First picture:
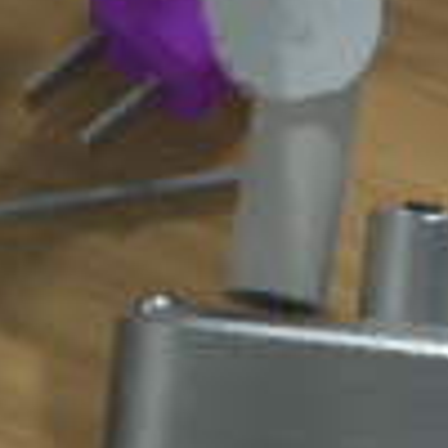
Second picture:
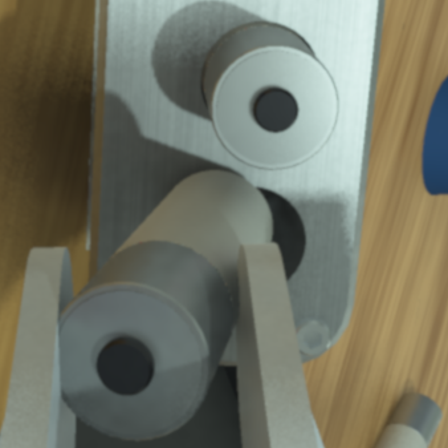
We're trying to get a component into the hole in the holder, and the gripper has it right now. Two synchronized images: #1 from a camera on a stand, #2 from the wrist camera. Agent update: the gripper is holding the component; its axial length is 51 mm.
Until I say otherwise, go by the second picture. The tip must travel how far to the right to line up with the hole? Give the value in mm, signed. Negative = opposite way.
3

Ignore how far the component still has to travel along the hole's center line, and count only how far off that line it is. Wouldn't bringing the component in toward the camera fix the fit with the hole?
No

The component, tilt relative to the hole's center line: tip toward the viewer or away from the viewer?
away

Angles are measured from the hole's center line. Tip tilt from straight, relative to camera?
7° away from the camera.
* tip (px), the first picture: (273, 305)
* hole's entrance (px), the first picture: (251, 318)
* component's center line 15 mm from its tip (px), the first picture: (291, 196)
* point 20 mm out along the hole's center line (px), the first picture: (267, 167)
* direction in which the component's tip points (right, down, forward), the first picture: [-0.16, 0.99, -0.01]
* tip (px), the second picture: (216, 224)
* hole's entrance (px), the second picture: (248, 241)
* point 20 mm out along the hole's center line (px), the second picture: (263, 299)
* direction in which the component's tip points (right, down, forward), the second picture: [0.23, -0.18, 0.96]
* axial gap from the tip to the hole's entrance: 2 mm
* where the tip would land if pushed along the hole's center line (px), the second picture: (215, 220)
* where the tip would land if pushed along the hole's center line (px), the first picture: (272, 319)

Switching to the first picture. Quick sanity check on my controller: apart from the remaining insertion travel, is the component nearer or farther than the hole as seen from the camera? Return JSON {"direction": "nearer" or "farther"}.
{"direction": "farther"}

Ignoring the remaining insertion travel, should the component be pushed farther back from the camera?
No.
